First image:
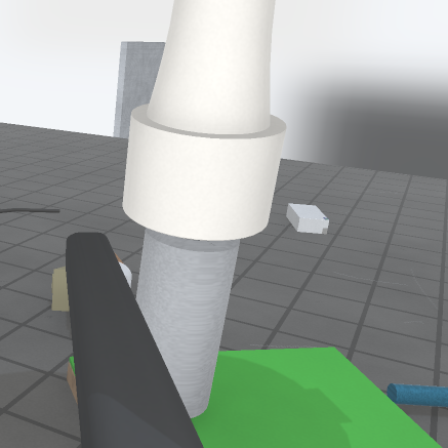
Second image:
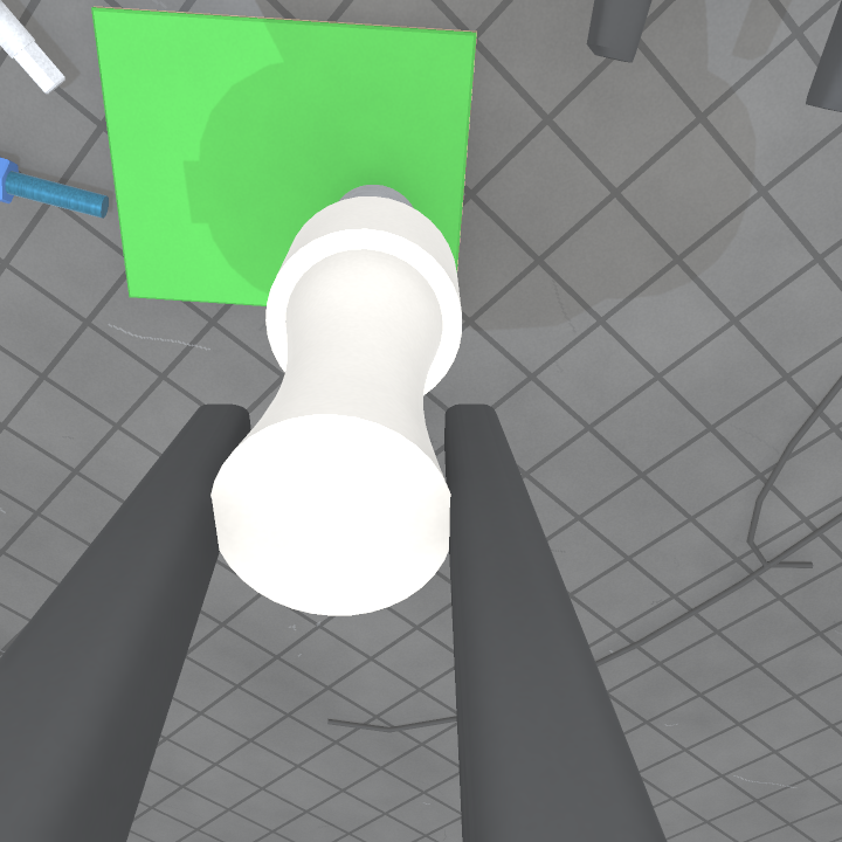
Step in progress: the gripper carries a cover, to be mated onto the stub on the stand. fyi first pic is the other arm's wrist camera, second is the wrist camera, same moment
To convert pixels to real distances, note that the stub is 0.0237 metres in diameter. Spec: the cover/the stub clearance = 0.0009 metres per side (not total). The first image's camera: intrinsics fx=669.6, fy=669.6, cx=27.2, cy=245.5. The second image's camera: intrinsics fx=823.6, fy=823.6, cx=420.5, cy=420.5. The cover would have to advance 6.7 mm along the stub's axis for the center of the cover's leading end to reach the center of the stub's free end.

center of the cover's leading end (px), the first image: (193, 211)
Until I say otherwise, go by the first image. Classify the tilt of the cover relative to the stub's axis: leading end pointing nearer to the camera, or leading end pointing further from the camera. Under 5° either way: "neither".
neither
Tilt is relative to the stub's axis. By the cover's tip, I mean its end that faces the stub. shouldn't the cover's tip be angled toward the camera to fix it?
yes
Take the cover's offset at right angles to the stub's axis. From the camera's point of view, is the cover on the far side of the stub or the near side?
The near side
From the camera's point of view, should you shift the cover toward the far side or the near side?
The far side
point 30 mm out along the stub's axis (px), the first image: (212, 108)
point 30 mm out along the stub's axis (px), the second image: (336, 367)
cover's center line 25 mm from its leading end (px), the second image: (363, 330)
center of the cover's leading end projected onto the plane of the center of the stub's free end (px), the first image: (189, 237)
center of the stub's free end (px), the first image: (193, 226)
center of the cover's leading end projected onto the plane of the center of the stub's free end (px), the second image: (374, 271)
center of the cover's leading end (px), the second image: (371, 282)
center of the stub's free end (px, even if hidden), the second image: (354, 303)
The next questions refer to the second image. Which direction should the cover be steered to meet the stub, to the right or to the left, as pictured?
It should be steered to the left.
